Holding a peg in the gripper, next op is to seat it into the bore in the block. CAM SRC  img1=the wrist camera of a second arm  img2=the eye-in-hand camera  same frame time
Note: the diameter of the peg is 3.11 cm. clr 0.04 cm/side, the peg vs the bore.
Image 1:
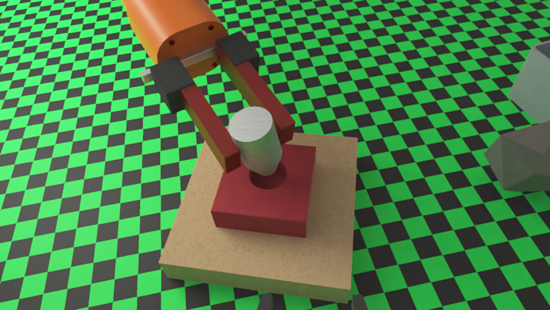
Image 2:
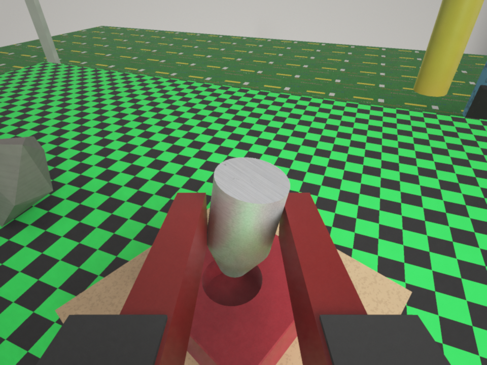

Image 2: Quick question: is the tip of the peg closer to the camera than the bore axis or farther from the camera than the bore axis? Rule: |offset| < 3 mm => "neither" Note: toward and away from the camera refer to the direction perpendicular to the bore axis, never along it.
neither
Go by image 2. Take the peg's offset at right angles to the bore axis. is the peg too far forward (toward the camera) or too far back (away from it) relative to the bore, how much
too far back, 1.2 mm
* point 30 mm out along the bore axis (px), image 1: [265, 149]
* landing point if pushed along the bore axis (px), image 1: [268, 175]
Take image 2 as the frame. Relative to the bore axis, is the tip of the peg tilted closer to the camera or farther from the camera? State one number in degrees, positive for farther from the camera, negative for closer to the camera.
1
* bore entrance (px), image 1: [268, 173]
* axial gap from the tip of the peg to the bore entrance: 9.6 mm
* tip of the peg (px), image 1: [267, 167]
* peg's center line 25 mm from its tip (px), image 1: [260, 149]
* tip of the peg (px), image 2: [233, 264]
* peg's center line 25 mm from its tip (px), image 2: [241, 230]
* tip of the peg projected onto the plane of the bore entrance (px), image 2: [233, 276]
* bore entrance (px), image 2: [232, 278]
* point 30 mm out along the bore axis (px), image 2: [230, 239]
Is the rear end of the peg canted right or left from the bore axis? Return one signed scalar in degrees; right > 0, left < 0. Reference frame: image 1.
-8
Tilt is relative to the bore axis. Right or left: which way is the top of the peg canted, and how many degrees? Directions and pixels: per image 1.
Left, 8 degrees
